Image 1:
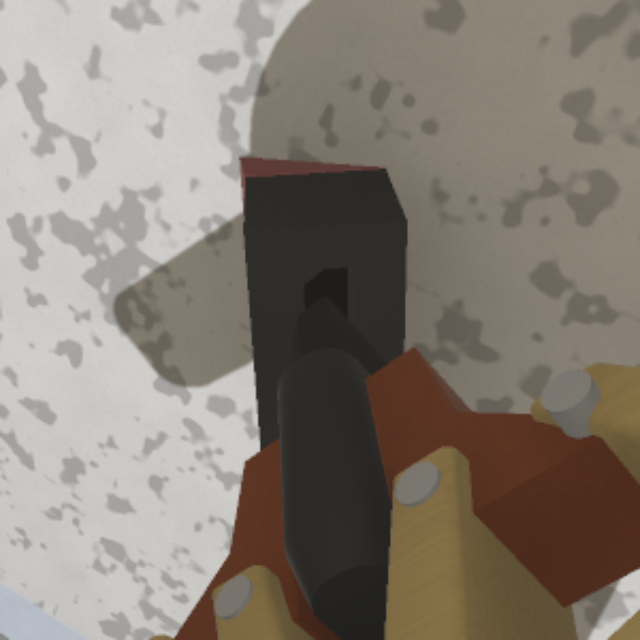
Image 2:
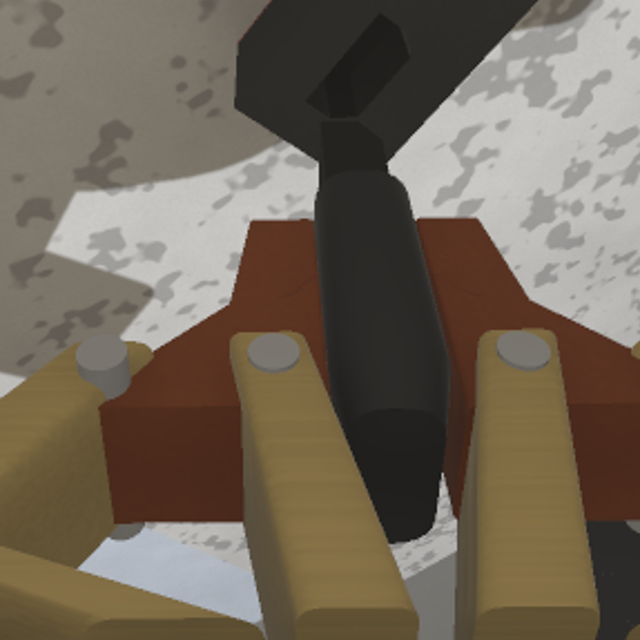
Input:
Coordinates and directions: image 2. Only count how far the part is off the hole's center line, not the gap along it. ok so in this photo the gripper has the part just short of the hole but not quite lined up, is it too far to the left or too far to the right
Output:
too far to the left
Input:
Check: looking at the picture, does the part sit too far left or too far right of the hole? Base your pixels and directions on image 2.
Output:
Too far left
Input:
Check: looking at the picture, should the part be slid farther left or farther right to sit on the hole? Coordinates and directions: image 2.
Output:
Farther right
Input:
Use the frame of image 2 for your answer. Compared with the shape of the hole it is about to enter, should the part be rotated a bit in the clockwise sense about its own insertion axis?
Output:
Yes
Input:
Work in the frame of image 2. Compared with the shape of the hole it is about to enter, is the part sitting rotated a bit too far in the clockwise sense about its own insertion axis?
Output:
No
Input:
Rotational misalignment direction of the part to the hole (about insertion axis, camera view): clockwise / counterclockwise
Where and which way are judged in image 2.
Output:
counterclockwise
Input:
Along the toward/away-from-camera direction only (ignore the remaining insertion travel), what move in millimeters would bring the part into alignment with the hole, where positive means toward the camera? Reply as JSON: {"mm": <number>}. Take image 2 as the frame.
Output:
{"mm": 4.3}
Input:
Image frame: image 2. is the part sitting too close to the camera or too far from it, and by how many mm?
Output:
too far from the camera, 4.3 mm
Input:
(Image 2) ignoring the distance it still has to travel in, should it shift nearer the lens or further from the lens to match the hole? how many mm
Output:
nearer the lens, 4.3 mm
